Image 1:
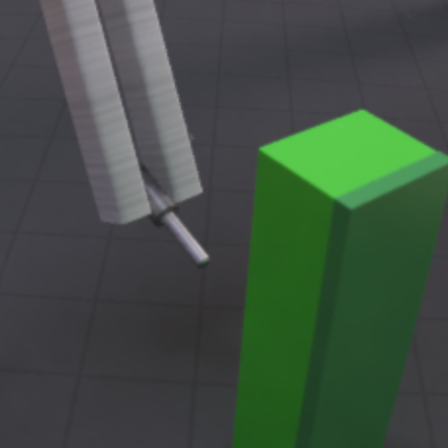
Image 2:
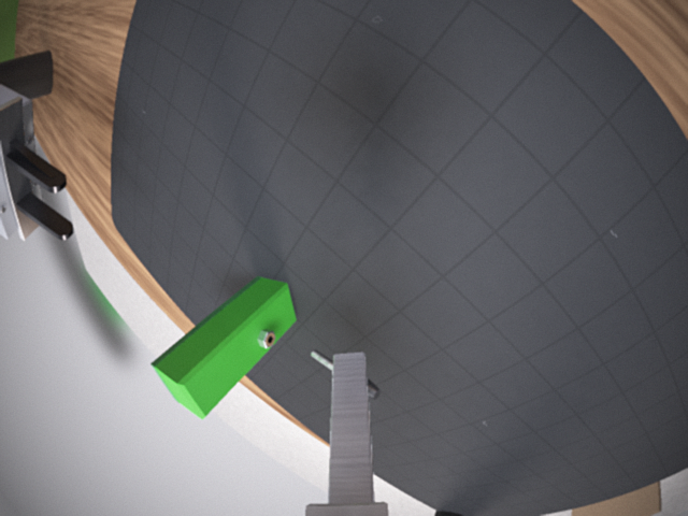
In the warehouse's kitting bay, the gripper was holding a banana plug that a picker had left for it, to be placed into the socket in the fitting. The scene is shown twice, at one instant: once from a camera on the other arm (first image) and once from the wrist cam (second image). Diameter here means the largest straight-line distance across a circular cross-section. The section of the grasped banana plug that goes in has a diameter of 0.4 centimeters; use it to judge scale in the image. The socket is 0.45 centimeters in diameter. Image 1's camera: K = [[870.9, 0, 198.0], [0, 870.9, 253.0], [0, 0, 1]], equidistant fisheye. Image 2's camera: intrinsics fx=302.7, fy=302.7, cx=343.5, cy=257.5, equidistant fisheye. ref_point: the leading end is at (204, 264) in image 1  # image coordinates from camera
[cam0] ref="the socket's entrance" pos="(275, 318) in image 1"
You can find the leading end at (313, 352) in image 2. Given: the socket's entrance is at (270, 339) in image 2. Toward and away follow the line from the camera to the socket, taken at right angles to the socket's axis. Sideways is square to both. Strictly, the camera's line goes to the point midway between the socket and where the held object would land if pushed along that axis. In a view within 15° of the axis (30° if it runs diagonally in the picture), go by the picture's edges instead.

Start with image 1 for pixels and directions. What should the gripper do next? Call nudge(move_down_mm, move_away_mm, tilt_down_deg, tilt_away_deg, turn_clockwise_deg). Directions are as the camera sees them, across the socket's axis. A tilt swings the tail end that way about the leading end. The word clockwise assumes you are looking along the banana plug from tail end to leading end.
nudge(-0.7, -1.0, 11, 14, 0)
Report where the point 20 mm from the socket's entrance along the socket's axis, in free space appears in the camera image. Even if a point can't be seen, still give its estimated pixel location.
(223, 276)
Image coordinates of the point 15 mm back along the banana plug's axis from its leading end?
(172, 224)
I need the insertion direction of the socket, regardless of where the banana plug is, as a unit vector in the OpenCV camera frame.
[0.61, 0.50, -0.62]
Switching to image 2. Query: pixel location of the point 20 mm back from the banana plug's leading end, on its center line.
(341, 371)
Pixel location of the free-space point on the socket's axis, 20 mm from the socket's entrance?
(299, 349)
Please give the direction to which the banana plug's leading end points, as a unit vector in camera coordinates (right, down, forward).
[-0.71, -0.26, 0.66]
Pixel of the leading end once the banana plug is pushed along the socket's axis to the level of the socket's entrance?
(271, 338)
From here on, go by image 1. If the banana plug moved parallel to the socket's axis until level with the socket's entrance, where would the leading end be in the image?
(274, 322)
